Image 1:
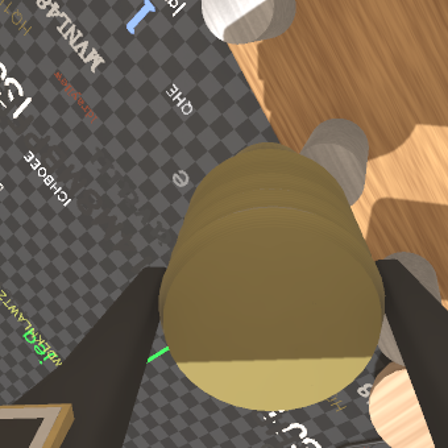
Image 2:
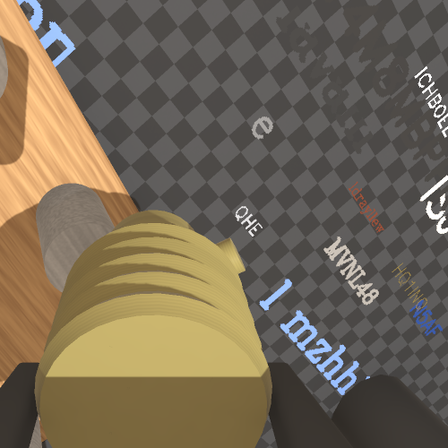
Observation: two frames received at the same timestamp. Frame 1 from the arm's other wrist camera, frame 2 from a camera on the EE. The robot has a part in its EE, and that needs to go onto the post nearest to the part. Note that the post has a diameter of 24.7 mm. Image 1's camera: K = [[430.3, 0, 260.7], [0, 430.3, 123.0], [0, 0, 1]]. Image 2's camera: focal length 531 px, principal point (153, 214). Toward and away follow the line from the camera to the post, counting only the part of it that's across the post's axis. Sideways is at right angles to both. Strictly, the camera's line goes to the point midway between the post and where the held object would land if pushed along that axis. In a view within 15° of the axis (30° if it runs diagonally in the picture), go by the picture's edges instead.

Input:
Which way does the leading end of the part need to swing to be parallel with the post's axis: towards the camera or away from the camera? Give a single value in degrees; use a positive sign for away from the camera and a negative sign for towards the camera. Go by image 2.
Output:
-7
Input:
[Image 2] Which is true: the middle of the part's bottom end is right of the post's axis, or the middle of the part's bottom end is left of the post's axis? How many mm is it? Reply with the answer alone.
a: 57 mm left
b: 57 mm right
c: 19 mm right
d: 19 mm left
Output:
c
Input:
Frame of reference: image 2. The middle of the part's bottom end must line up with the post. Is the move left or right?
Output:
Left
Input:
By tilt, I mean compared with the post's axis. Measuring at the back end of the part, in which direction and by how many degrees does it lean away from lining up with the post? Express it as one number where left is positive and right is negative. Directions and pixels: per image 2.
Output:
+14°
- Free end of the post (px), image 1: (327, 178)
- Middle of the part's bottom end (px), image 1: (267, 182)
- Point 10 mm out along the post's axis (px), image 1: (323, 189)
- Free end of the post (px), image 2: (86, 261)
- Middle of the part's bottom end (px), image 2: (153, 255)
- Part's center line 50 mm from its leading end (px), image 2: (153, 354)
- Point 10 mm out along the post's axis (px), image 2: (91, 277)
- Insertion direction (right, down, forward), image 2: [-0.27, -0.37, 0.89]
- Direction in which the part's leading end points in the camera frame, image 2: [0.00, -0.36, 0.93]
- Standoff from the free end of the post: 4 mm
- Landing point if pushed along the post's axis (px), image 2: (149, 249)
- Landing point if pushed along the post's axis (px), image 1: (270, 178)
